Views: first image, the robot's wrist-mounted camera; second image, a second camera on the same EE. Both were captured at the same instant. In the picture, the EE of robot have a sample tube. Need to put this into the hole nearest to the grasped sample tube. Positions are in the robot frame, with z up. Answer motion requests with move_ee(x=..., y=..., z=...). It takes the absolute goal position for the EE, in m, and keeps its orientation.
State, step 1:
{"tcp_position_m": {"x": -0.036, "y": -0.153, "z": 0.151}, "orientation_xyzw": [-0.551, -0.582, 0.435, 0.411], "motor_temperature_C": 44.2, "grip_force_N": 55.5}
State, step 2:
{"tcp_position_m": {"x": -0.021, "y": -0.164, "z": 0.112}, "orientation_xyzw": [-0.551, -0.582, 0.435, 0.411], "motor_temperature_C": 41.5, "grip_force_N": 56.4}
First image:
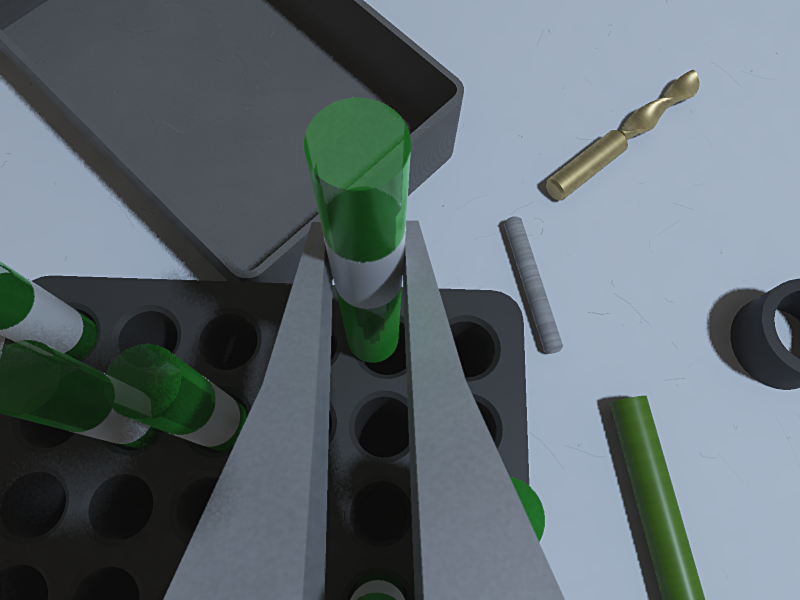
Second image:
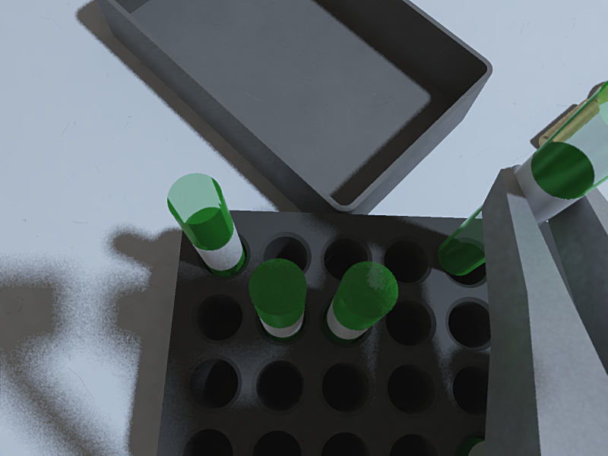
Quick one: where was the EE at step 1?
{"x": -0.036, "y": -0.153, "z": 0.151}

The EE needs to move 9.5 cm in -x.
move_ee(x=-0.116, y=-0.164, z=0.112)
